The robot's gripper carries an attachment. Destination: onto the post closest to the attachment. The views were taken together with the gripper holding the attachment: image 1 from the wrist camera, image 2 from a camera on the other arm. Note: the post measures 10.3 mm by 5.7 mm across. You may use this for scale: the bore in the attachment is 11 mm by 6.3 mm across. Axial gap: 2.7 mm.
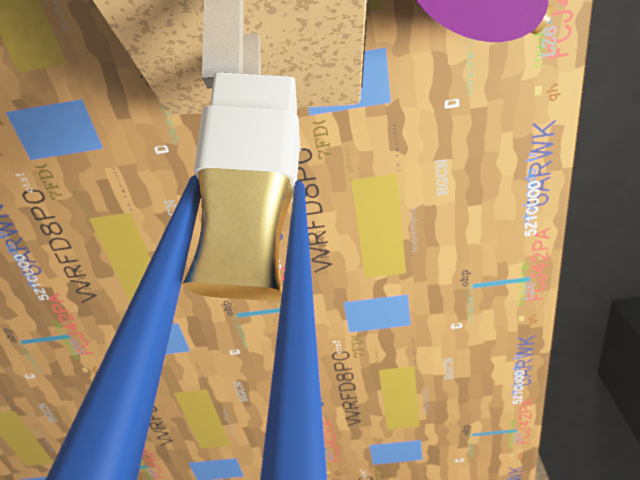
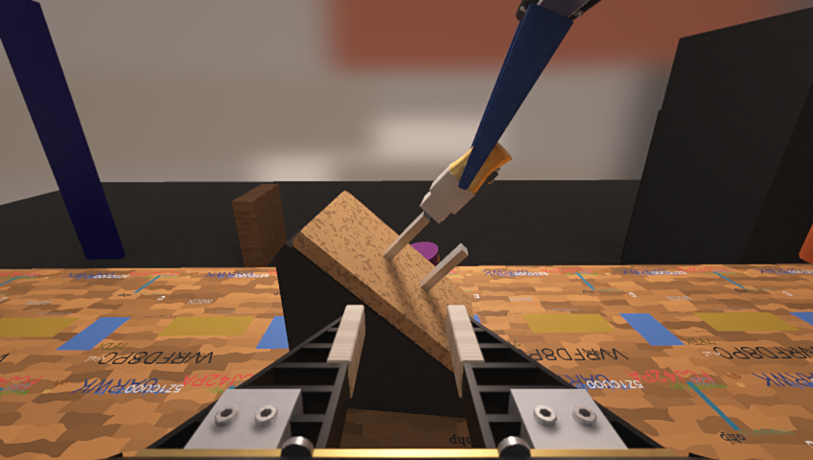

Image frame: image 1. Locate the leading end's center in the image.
(257, 91)
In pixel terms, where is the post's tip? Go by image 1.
(222, 82)
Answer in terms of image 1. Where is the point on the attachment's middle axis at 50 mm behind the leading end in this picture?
(238, 264)
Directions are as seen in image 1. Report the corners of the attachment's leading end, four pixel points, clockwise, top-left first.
(213, 71), (294, 76), (297, 109), (224, 104)
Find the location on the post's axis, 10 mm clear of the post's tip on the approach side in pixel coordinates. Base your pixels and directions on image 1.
(222, 114)
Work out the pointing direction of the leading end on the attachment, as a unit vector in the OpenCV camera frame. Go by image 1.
[0.06, -0.96, 0.26]
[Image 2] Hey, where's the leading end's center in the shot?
(431, 209)
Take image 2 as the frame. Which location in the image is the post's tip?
(426, 215)
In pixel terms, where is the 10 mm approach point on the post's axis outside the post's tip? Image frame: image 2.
(437, 204)
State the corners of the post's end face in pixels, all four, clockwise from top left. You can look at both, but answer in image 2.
(424, 210), (430, 216), (430, 221), (423, 215)
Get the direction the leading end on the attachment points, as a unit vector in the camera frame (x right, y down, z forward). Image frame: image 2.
[-0.64, 0.64, 0.42]
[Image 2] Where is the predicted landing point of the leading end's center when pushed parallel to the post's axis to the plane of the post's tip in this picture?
(428, 212)
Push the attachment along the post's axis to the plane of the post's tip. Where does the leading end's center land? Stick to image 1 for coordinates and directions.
(257, 82)
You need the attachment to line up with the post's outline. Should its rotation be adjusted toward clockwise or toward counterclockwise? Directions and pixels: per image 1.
It should be adjusted toward counterclockwise.
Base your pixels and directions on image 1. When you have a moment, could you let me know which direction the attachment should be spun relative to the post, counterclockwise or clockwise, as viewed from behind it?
Counterclockwise
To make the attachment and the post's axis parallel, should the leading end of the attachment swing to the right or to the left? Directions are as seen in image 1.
left
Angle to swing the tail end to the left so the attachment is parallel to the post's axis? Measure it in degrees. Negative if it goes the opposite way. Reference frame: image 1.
-5.7
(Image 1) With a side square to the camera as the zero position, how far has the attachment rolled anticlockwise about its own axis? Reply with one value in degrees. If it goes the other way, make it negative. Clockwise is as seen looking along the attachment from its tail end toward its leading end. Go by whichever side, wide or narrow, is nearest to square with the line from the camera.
9.6
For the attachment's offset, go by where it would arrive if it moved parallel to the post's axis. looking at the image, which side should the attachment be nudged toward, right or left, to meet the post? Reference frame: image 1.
left
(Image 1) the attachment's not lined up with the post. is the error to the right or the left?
to the right
